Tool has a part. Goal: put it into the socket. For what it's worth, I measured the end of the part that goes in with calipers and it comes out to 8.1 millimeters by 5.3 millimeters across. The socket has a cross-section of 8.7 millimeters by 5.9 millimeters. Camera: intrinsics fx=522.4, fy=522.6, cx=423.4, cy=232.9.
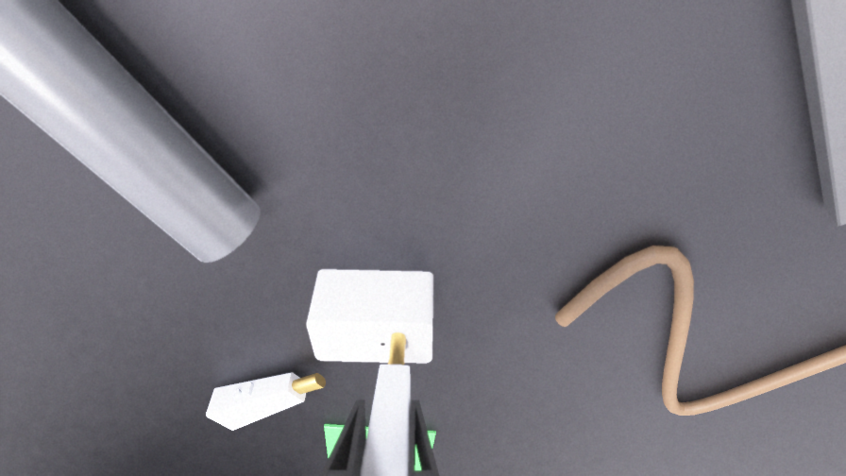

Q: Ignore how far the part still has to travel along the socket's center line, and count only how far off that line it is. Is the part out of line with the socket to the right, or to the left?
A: left
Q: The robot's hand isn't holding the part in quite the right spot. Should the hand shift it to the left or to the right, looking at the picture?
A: It should shift it to the right.
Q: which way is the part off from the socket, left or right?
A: left
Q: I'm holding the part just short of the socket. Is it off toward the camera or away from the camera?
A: It's off toward the camera.
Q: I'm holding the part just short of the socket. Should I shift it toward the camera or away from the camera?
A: I should shift it away from the camera.
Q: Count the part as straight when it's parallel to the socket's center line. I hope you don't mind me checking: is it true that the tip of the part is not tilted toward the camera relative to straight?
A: No
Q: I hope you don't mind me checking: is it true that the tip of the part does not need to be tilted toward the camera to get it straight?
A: Yes
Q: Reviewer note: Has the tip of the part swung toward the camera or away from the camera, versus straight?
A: The tip has swung 4° toward the camera.
